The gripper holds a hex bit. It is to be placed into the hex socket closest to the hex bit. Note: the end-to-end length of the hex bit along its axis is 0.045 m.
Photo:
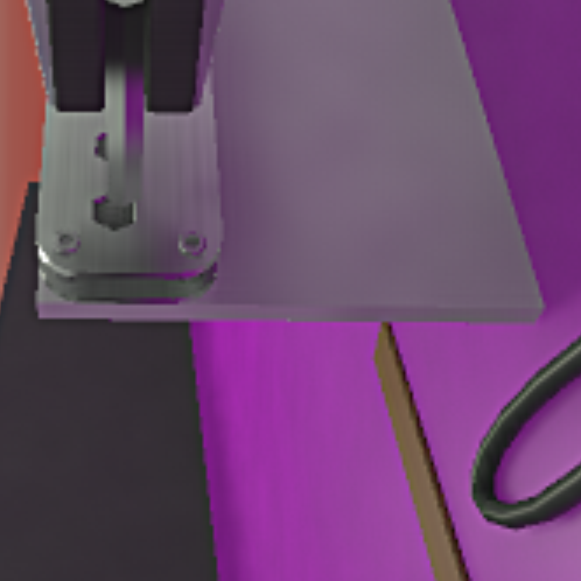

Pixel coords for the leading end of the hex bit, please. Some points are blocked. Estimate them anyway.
(124, 193)
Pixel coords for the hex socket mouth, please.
(114, 210)
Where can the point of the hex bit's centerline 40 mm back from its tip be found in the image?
(125, 18)
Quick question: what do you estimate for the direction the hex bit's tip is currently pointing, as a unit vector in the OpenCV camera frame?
[0.00, 0.72, 0.69]
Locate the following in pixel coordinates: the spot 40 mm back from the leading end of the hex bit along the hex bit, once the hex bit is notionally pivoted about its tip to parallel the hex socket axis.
(125, 38)
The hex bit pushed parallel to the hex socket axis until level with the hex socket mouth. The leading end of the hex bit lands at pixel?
(124, 195)
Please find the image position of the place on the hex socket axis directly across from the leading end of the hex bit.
(114, 208)
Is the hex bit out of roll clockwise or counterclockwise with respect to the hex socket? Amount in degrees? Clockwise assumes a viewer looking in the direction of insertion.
0°
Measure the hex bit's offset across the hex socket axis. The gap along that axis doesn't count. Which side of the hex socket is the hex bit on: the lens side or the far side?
the far side
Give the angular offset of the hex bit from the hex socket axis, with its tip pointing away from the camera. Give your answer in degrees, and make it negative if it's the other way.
-7
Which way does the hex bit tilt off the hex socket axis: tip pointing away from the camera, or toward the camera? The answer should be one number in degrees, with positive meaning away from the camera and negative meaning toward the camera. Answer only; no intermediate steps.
-7
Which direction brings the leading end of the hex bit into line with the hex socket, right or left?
left
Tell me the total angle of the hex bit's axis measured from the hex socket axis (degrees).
7°
